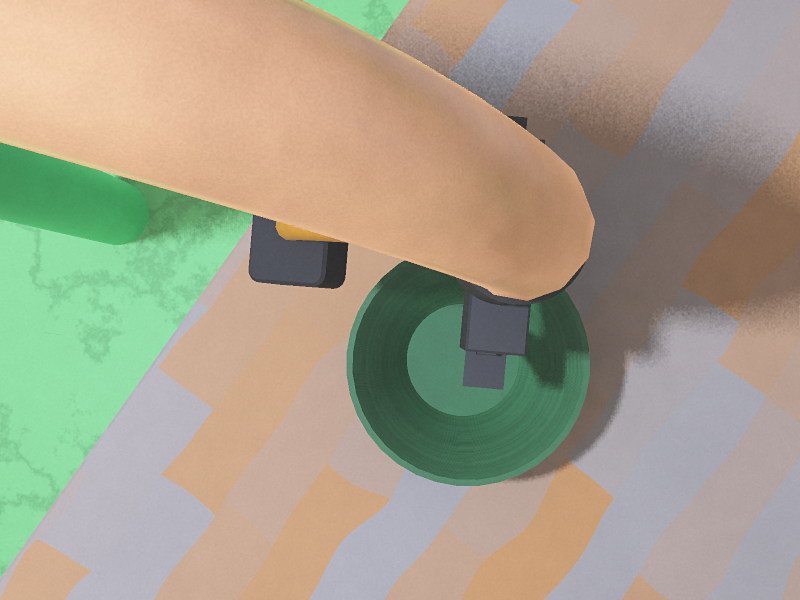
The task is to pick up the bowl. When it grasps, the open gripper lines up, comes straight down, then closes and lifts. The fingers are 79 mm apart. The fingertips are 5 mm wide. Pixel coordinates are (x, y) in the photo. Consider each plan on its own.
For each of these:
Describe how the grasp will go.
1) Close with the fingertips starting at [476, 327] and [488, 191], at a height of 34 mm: It swings in the fingers, since they grip too far from its center of mass.
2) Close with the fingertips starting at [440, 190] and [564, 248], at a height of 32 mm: The fingers miss it, and close on air.
